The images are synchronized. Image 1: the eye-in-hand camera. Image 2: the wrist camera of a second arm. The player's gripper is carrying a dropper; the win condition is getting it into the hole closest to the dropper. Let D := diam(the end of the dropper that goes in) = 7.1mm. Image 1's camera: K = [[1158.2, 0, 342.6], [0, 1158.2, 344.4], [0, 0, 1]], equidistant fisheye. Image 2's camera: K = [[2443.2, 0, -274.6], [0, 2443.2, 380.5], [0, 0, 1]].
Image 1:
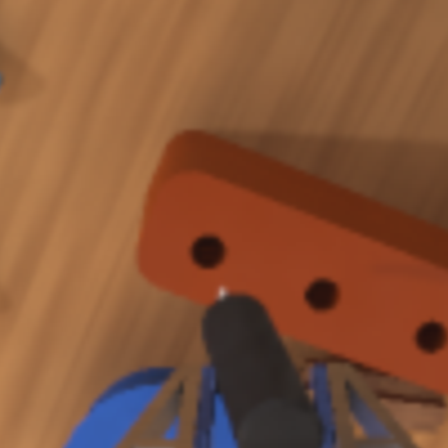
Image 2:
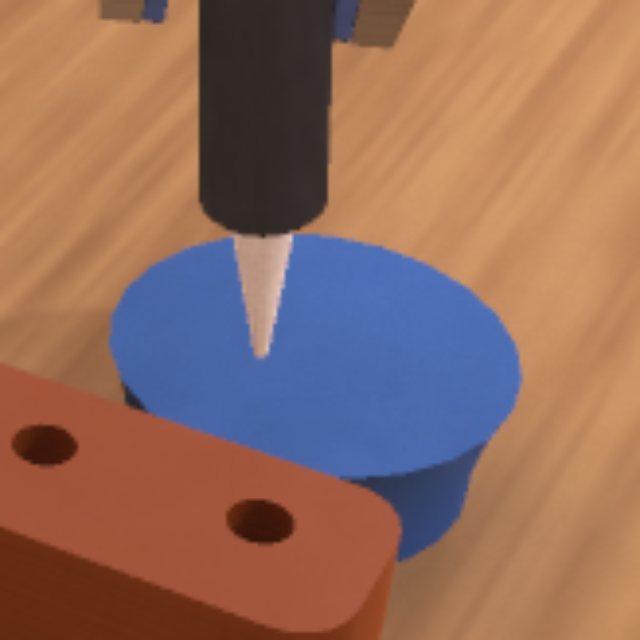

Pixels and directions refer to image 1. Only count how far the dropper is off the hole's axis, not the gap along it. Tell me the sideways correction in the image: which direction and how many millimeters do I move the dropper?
Left, 2.3 mm

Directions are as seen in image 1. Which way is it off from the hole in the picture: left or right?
Right

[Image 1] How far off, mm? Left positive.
-2.3 mm

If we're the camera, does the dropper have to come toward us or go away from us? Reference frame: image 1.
toward us

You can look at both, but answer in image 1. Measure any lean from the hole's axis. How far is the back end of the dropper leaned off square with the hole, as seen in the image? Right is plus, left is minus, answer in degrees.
6°

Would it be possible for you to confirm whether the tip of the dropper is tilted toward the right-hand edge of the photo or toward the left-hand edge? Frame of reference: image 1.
It is tilted toward the left-hand edge.
